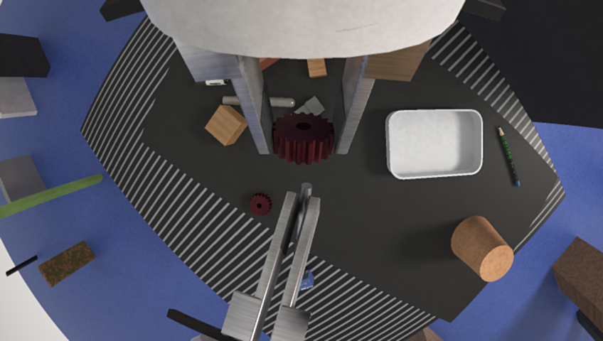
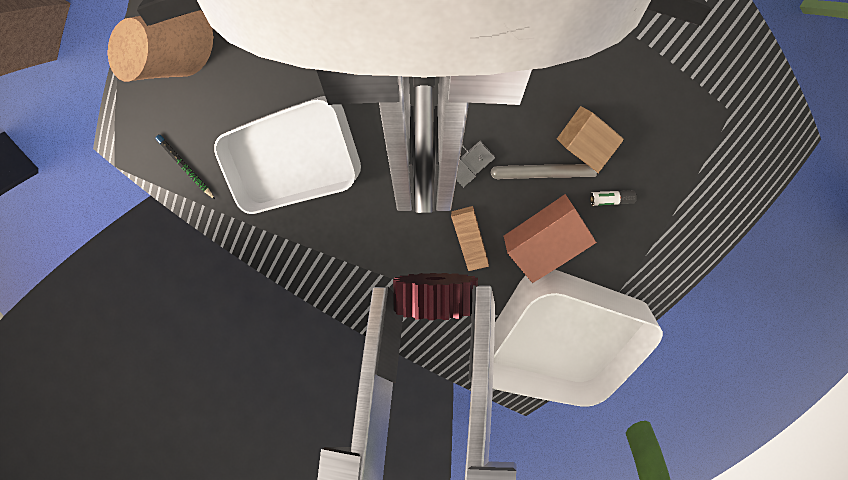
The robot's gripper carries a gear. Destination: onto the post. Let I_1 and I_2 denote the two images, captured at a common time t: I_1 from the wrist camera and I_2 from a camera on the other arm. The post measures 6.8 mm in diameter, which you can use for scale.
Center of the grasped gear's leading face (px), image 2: [435, 278]
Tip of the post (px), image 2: [423, 211]
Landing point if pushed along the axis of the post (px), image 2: [436, 212]
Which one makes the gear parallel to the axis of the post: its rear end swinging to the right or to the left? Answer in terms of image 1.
Right
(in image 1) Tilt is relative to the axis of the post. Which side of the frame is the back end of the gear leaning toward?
Left
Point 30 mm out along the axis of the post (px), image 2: [423, 283]
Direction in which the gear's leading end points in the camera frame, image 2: [-0.01, -1.00, -0.04]
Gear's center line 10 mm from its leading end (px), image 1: [303, 131]
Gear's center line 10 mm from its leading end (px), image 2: [435, 302]
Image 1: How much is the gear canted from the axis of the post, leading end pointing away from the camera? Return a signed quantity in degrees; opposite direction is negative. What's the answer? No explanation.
7
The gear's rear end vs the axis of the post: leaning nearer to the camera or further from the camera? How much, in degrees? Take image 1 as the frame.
7 deg nearer
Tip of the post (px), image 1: [306, 185]
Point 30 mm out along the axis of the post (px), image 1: [311, 143]
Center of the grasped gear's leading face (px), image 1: [302, 146]
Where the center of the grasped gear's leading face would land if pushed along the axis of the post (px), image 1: [298, 185]
